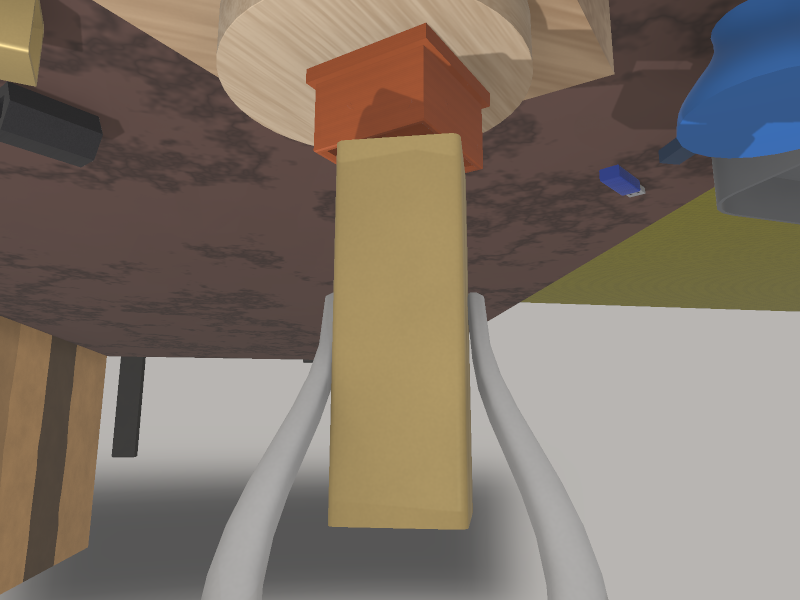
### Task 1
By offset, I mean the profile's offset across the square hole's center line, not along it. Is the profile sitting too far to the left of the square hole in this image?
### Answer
No

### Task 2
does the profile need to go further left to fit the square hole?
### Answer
yes

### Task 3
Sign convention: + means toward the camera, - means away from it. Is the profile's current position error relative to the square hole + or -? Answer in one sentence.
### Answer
The error is +.

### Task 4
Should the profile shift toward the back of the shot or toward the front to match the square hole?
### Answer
Toward the back

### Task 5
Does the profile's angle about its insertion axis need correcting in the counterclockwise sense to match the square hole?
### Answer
Yes.

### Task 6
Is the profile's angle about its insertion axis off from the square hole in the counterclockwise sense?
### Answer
No.

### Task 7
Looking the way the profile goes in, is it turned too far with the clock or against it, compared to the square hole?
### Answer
With it

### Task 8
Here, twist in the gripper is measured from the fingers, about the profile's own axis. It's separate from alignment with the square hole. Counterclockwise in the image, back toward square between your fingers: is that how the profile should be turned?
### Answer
No

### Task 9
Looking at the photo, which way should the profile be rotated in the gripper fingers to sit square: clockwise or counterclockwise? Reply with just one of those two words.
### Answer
clockwise
